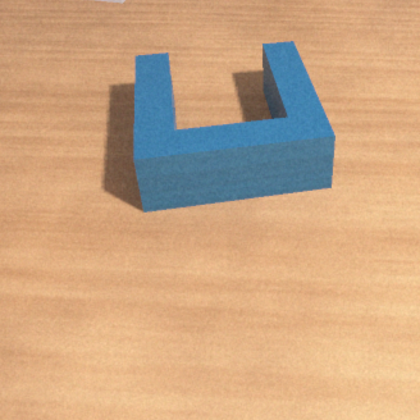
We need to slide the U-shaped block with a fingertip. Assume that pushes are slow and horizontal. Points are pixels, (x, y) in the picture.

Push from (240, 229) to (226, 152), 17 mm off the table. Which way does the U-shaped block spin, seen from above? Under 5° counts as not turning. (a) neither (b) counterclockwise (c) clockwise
a
